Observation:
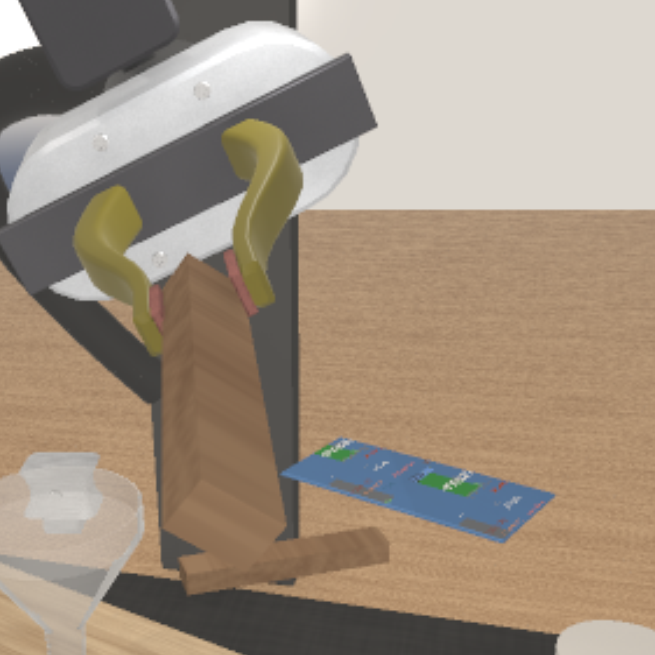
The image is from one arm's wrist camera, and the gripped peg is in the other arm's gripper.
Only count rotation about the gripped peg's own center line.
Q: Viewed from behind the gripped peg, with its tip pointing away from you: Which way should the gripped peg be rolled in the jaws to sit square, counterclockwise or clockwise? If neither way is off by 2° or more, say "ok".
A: Counterclockwise
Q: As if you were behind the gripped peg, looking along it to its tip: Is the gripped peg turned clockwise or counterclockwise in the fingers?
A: Clockwise
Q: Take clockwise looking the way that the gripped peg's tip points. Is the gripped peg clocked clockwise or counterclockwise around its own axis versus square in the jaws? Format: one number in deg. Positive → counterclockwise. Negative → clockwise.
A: -31
